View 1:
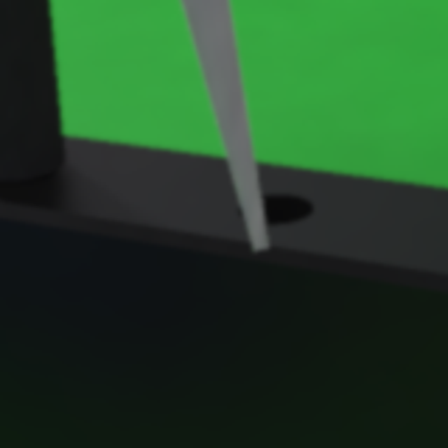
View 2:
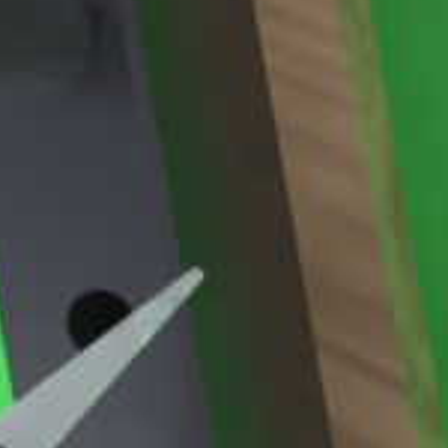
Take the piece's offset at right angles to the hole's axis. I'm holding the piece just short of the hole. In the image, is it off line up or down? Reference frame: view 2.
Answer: up
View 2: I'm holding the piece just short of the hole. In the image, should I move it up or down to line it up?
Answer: down
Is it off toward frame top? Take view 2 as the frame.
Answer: Yes
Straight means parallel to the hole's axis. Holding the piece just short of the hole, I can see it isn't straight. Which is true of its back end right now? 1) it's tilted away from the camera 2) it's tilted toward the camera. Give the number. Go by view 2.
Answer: 1
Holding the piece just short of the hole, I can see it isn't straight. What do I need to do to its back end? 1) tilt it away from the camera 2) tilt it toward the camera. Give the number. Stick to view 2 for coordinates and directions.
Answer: 2
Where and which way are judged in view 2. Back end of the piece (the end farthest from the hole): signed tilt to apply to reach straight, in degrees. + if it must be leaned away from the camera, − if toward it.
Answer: -20.5°
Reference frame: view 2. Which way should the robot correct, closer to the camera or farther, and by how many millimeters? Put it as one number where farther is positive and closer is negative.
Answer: +13 mm
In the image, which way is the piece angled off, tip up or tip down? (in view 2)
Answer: Tip up
